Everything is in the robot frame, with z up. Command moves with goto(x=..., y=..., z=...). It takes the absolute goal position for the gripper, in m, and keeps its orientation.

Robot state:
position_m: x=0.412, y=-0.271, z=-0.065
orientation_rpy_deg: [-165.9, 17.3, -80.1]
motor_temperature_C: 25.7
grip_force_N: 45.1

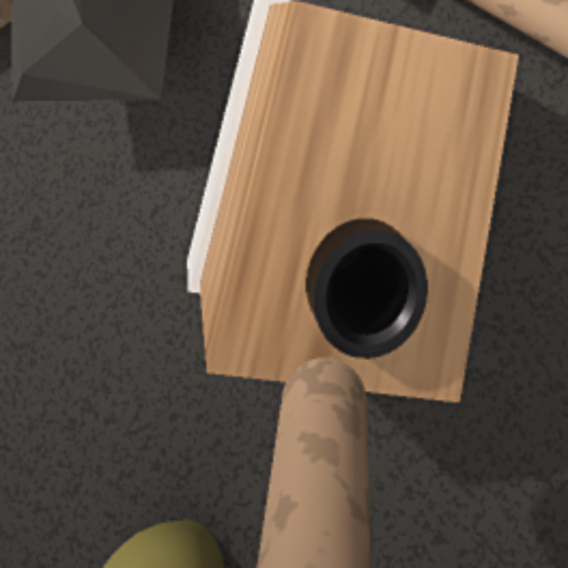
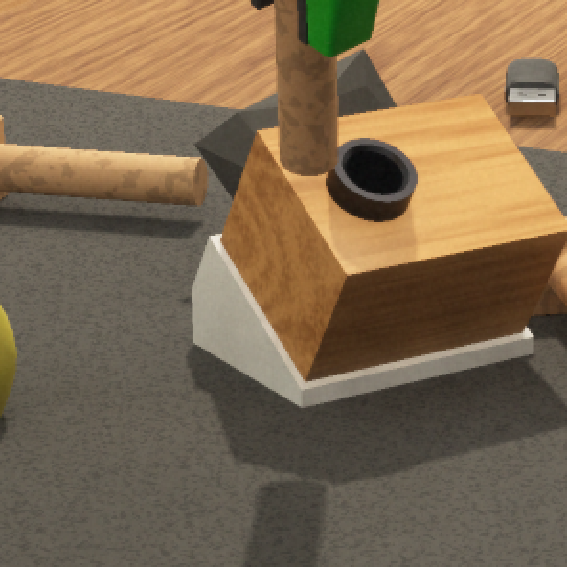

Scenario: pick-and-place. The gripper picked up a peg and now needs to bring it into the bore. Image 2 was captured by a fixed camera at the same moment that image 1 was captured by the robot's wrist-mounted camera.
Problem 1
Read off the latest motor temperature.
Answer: 25.7 C
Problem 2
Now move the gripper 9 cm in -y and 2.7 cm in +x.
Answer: goto(x=0.439, y=-0.361, z=-0.065)
